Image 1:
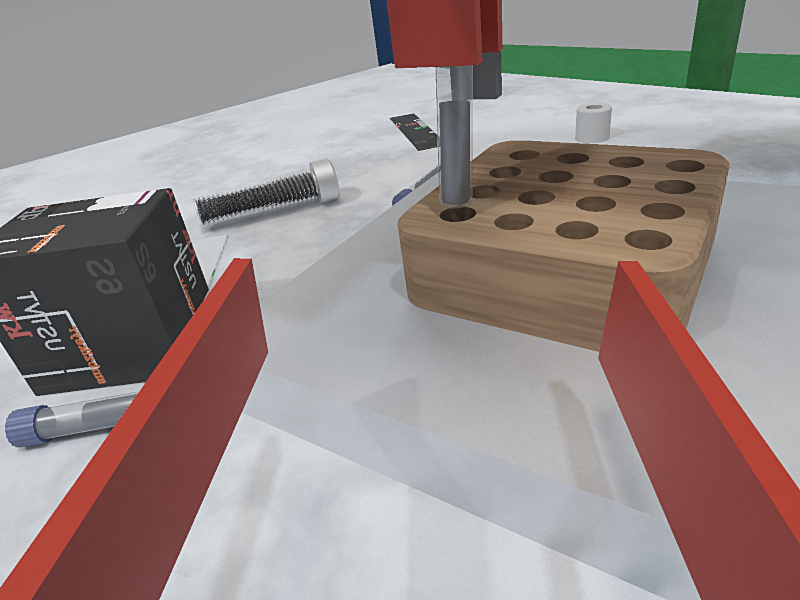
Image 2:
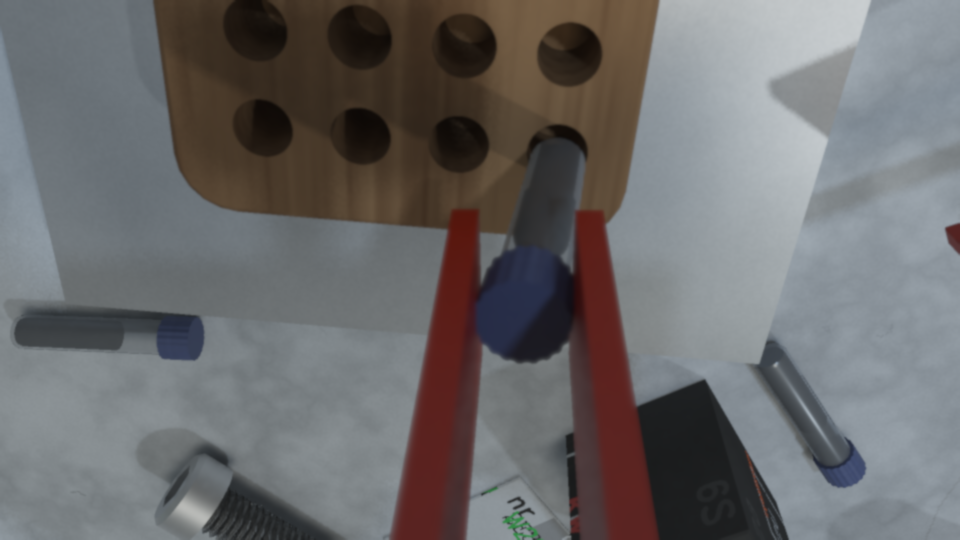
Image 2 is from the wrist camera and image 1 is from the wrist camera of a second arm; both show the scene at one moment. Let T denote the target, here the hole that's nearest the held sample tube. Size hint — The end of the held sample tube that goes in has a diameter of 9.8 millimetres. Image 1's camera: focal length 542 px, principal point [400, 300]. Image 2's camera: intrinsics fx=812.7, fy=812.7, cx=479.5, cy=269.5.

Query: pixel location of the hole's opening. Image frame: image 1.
[457, 214]

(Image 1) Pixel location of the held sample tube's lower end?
[455, 203]

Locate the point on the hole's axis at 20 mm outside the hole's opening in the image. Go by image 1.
[452, 147]

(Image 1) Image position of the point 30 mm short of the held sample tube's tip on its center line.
[454, 95]

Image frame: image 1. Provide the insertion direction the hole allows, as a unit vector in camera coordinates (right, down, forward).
[0.12, 0.84, 0.54]

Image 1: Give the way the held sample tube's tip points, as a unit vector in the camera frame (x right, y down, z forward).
[0.06, 0.89, 0.46]

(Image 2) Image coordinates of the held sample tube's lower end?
[557, 162]

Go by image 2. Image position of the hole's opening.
[557, 153]

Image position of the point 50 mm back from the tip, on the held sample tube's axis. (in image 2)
[522, 318]

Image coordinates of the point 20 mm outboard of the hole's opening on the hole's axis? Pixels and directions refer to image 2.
[560, 202]

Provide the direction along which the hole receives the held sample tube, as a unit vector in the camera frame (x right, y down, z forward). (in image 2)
[0.05, -0.51, 0.86]

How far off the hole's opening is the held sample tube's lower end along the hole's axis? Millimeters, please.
3.3 mm

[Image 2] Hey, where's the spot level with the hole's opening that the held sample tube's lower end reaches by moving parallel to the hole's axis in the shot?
[557, 155]

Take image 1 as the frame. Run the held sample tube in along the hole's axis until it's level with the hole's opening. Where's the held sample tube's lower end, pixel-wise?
[456, 214]

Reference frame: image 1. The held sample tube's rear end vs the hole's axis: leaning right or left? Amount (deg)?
right, 3.4°

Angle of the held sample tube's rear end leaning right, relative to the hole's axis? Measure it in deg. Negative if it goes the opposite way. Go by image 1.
3.4

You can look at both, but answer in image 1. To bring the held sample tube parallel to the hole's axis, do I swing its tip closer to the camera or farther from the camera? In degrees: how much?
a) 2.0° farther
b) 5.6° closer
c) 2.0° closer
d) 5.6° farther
d

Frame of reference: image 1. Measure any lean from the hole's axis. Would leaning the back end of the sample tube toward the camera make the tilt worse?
No

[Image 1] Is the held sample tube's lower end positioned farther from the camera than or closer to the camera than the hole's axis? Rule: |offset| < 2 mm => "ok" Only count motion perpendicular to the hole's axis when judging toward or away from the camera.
ok
